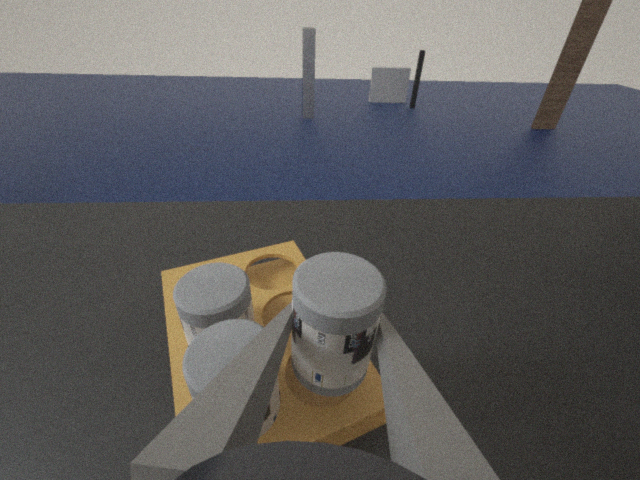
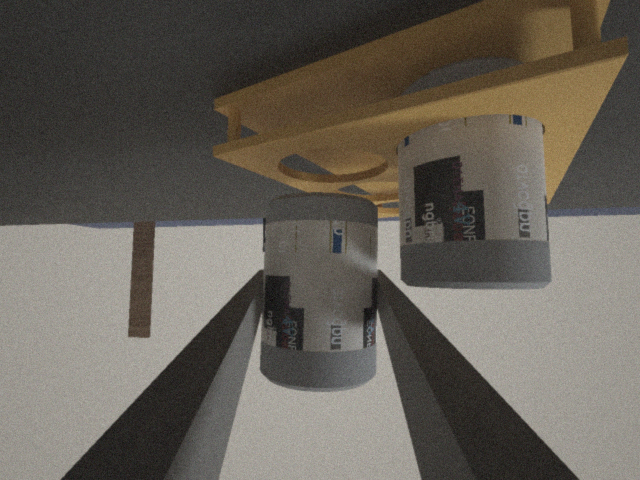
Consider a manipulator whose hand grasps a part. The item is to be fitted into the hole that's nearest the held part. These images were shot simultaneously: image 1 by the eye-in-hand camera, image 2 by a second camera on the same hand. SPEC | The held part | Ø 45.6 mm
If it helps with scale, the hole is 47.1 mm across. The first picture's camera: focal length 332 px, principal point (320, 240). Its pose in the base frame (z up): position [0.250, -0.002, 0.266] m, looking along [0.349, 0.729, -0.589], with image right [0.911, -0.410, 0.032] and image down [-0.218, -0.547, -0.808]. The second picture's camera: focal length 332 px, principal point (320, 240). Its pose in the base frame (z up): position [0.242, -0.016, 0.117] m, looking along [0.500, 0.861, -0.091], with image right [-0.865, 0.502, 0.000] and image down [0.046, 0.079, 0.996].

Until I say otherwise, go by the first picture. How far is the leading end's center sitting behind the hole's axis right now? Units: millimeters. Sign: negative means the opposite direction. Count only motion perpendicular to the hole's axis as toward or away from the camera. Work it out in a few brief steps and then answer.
The first picture: leading end at (329, 361), hole at (321, 370)
The second picture: leading end at (322, 203), hole at (332, 168)
Let g be the gap along the axis, d the offset away from the first picture's camera, and s the offset to the right in the first picture
s ≈ 4.4 mm
In the first picture it looks 5.4 mm out along the axis: 0.54 g + 0.84 d - 0.02 s = 5.4
In the second picture it looks 14.3 mm out along the axis: 0.95 g + 0.3 d = 14.3
Solving: g = 16.3 mm, d = -3.9 mm
=> -3.9
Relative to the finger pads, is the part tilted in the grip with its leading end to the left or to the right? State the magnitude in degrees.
2° left
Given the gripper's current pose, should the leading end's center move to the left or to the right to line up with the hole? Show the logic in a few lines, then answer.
Leading end at (329, 361), hole at (321, 370)
Gap along the axis ≈ 16.2 mm
Pushed straight in, it lands at (328, 376)
Its miss has a component of 7.0 px to the right
Scale that way ≈ 1.57 px/mm
Offset = 7.0 / 1.57 = 4.5 mm
=> Left
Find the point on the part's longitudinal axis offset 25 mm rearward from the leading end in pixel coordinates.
(332, 335)
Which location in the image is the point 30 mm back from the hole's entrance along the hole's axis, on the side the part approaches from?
(323, 341)
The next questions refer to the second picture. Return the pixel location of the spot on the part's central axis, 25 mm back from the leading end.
(320, 264)
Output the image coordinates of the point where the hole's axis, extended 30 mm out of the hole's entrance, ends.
(332, 237)
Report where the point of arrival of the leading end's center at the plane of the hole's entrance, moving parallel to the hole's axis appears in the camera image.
(322, 165)
